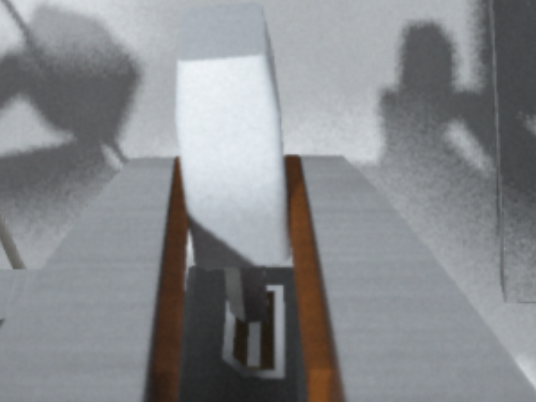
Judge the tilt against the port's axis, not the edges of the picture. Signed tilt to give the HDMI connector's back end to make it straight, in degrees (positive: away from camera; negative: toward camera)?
+2°
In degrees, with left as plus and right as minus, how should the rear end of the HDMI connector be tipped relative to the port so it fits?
-4°
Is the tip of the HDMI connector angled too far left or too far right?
Too far right
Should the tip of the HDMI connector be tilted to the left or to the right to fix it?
The tip should be tilted to the left.
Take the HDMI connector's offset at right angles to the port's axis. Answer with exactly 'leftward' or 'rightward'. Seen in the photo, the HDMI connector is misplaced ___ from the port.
leftward
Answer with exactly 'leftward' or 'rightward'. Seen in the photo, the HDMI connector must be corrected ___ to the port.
rightward
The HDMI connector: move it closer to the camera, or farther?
Closer
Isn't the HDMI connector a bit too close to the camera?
No
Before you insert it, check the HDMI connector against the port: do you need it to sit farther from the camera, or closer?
Closer
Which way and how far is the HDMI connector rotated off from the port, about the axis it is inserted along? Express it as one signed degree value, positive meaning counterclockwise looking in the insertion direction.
+3°
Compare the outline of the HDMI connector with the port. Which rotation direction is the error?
Counterclockwise
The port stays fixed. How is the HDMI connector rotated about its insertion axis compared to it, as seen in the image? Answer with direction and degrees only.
counterclockwise 3 degrees
